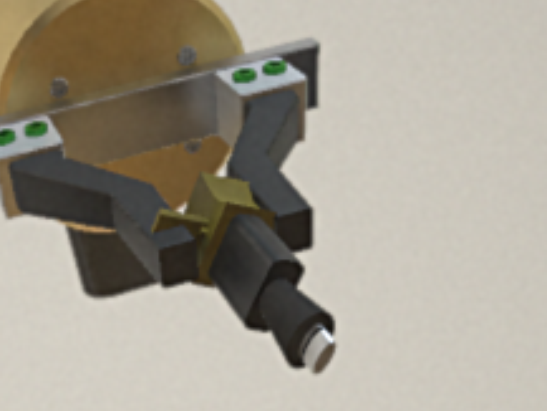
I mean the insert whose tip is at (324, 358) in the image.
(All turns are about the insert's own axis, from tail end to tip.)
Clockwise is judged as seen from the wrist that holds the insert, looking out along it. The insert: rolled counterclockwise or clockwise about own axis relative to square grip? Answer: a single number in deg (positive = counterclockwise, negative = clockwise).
27

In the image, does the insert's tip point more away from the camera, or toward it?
toward

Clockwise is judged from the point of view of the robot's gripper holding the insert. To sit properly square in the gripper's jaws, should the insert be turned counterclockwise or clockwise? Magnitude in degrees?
27° clockwise
